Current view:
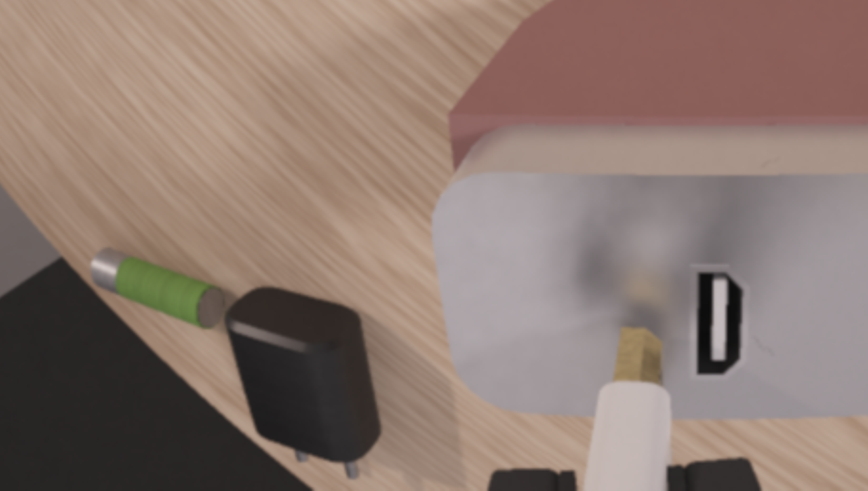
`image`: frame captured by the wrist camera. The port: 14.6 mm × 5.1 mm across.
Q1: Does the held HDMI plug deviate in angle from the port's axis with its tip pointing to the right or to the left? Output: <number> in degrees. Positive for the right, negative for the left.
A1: 1
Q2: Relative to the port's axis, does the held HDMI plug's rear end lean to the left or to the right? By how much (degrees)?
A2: 1° left
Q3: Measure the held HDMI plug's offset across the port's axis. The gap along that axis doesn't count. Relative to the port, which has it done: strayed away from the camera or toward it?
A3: away
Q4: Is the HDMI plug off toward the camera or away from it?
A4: away
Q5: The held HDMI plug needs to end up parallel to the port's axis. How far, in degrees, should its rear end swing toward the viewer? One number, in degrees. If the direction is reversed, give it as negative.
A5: 7
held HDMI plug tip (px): x=643, y=370
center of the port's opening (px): x=719, y=325
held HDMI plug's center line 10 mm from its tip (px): x=636, y=435
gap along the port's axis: 1.9 mm
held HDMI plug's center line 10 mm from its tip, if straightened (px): x=637, y=427
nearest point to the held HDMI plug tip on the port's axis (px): x=719, y=335
